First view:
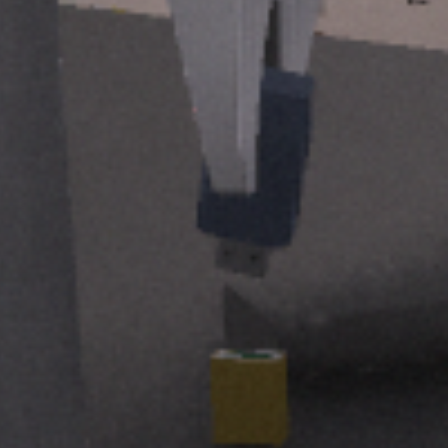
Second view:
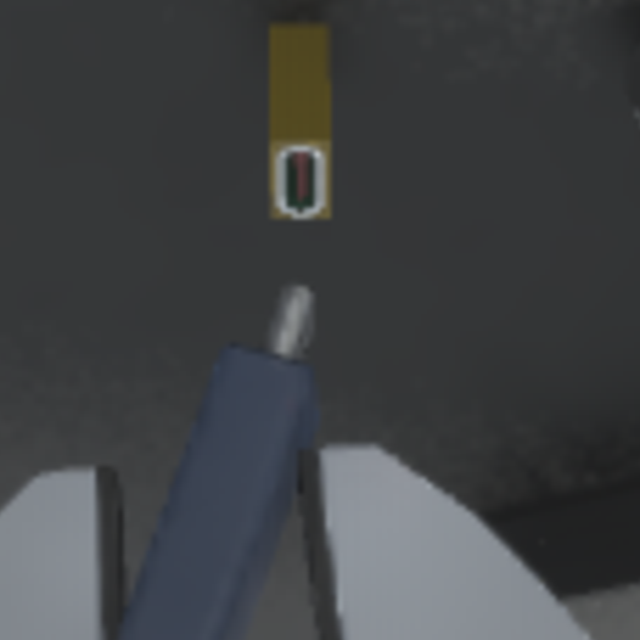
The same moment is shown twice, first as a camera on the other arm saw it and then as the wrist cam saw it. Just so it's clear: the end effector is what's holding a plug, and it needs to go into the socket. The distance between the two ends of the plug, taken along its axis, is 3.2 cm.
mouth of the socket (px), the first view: (248, 355)
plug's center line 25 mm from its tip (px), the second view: (199, 592)
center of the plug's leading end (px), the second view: (300, 302)
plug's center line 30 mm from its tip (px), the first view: (264, 90)
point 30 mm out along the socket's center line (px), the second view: (300, 491)
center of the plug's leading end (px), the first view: (240, 270)
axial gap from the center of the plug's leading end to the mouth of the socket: 13.3 mm

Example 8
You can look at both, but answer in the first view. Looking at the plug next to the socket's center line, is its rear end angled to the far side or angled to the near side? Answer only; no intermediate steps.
near side

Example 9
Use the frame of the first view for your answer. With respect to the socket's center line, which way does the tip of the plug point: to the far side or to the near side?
far side
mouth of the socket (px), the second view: (300, 181)
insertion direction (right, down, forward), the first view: [0.05, 0.91, 0.41]
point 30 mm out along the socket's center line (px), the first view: (244, 158)
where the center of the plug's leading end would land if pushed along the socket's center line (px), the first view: (242, 355)

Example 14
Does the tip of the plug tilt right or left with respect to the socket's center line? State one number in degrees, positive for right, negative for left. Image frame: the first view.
-8

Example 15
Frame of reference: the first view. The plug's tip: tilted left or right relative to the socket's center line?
left
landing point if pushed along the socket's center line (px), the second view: (300, 174)

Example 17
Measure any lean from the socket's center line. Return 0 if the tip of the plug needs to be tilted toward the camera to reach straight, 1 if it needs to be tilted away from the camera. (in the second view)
1

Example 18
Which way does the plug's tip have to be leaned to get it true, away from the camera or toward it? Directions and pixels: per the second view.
Away

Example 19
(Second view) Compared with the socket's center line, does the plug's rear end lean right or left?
left
